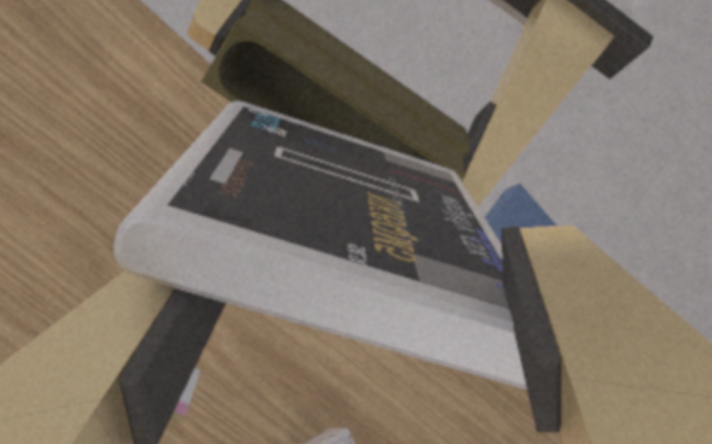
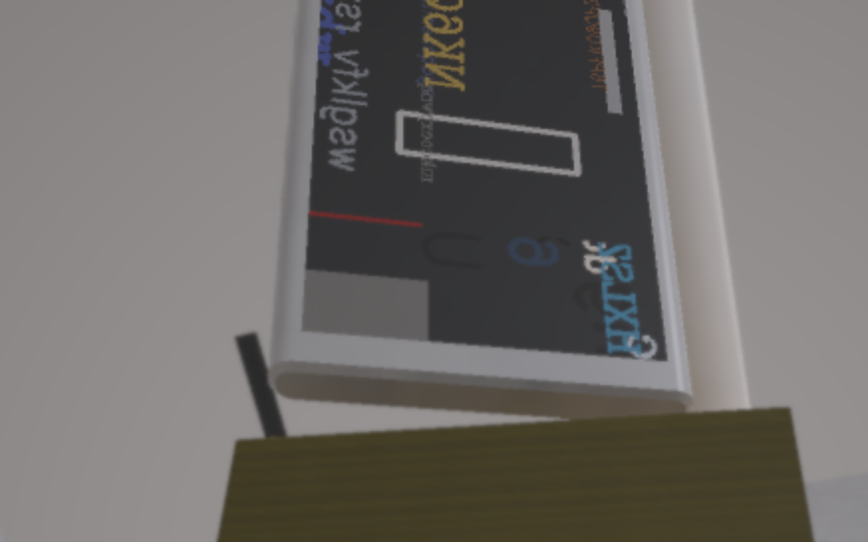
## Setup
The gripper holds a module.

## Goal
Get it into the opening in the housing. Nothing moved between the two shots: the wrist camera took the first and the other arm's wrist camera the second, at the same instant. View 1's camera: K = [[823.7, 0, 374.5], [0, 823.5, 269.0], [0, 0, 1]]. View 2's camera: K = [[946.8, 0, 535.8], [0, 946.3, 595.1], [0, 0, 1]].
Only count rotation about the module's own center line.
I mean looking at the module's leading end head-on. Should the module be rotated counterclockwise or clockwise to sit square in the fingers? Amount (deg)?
Clockwise, 23°
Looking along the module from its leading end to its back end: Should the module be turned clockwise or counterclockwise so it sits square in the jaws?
Clockwise
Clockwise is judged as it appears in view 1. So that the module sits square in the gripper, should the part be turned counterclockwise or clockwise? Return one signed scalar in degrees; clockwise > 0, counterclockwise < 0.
-23
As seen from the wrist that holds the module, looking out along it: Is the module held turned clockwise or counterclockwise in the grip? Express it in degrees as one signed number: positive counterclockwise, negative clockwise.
-23
